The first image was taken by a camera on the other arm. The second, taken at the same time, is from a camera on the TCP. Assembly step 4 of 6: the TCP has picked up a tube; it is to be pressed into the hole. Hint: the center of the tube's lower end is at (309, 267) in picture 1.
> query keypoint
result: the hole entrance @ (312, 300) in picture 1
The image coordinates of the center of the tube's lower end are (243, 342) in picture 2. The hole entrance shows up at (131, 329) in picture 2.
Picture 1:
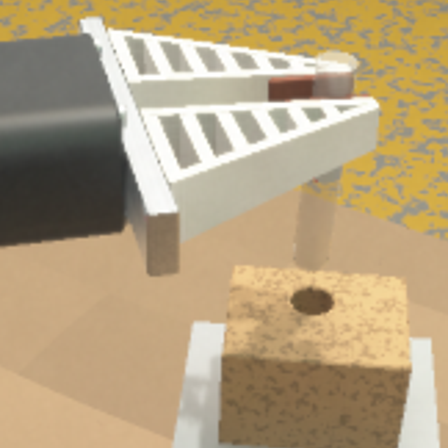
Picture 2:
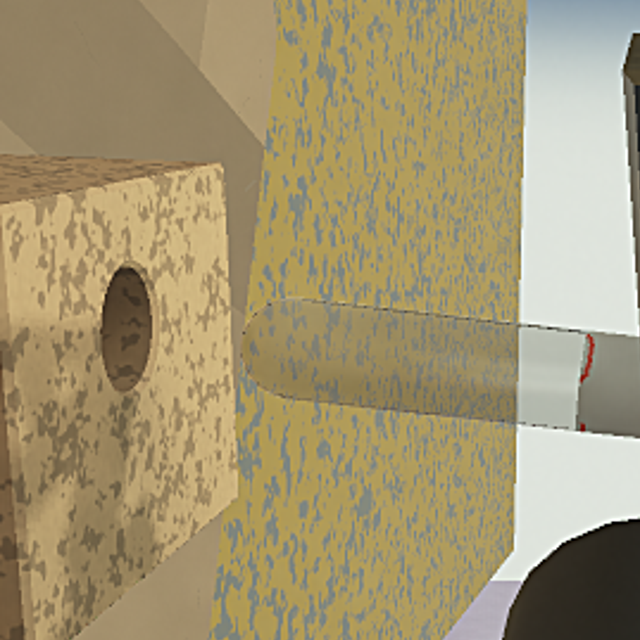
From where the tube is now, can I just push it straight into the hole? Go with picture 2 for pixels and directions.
Not yet. Swing the tube's tail end 4 deg up in the image and 3 deg closer to the camera, pivoting on its tip. Move the tube 0.8 mm up in the image and 1.4 mm farther from the camera. Then push it straight in.
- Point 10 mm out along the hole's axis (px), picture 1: (315, 267)
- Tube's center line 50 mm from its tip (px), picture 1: (333, 94)
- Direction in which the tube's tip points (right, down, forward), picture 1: [-0.08, 0.73, 0.68]
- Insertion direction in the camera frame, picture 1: [-0.05, 0.79, 0.61]
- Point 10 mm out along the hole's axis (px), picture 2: (247, 333)
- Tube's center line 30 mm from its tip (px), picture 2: (592, 382)
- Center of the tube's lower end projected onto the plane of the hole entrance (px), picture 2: (124, 338)
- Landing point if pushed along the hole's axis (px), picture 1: (306, 300)
